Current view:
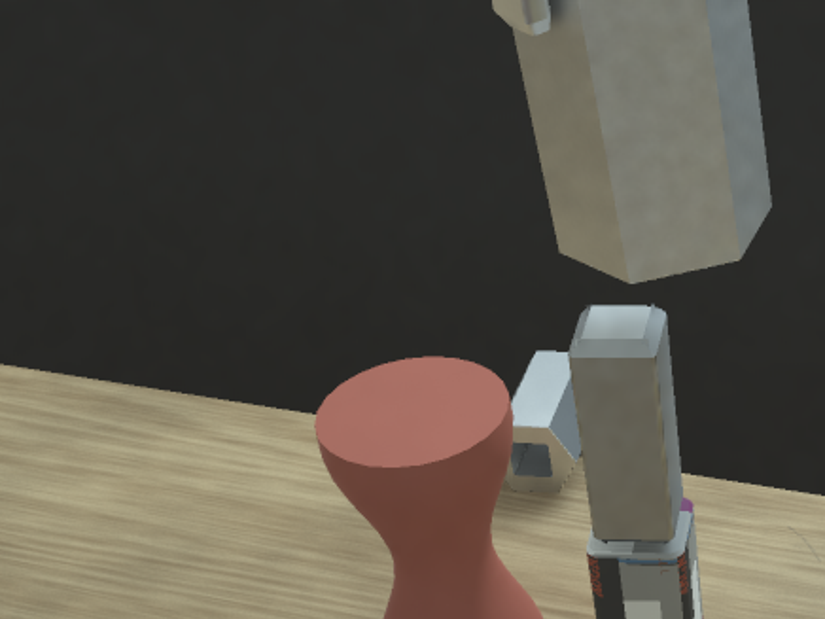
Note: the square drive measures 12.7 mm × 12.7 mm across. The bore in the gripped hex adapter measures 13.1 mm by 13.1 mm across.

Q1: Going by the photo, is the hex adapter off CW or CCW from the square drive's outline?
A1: It's off 19° CCW.

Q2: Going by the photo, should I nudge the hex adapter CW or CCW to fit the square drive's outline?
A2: Nudge it 19° CW.

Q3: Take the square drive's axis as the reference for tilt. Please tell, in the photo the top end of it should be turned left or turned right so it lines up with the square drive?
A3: right

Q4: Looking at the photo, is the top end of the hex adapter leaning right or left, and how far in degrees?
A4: Left, 4°

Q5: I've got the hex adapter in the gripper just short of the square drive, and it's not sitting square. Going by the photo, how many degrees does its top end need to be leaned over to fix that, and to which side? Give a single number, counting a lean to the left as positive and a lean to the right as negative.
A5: -4°

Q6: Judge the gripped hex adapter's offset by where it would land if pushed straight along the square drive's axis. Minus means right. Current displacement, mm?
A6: -8 mm

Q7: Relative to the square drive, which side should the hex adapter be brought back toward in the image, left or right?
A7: Left

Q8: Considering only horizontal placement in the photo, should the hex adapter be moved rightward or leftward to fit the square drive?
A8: It should be moved leftward.

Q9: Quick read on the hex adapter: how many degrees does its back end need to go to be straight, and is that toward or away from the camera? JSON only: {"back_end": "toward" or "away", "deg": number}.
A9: {"back_end": "toward", "deg": 2}

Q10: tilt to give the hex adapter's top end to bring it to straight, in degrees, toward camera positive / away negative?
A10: +2°
